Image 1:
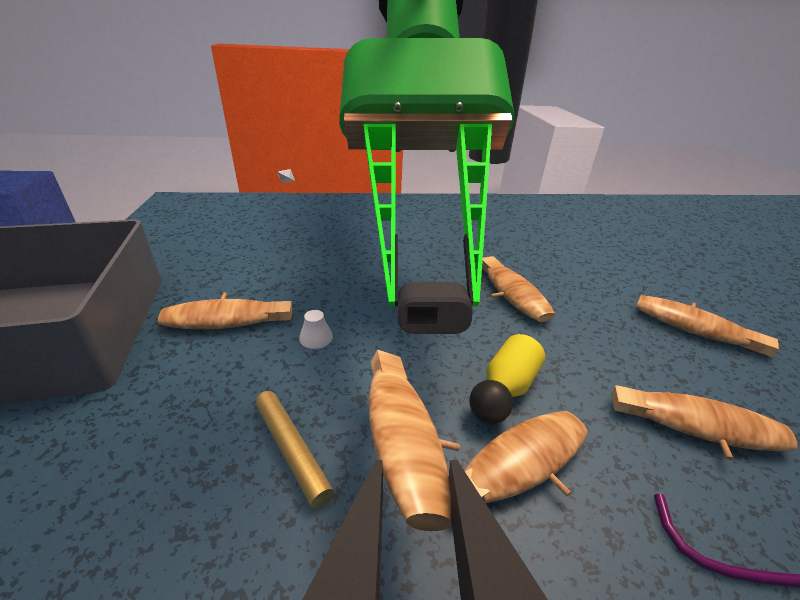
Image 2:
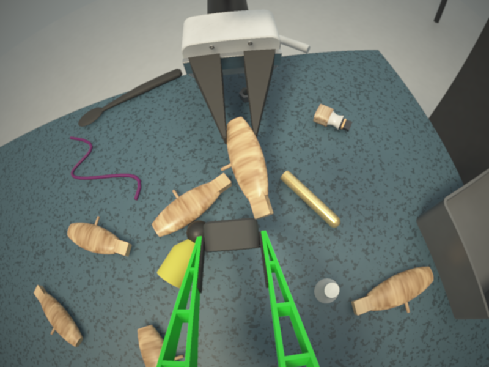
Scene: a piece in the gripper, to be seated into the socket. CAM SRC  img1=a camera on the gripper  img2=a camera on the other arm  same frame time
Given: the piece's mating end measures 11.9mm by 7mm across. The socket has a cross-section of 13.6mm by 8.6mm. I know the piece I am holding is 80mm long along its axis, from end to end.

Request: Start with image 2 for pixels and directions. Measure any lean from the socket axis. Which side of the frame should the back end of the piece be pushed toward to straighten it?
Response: Right

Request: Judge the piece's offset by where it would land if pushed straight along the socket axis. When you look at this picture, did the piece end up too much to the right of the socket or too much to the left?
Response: right

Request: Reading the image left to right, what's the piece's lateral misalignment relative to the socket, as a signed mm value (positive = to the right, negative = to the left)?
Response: +16.4 mm

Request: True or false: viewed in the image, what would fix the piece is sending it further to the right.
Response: False

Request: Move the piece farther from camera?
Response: No

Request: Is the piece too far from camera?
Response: Yes

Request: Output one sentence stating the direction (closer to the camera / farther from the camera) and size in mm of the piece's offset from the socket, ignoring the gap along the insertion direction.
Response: The piece is 20.3 mm farther from the camera.
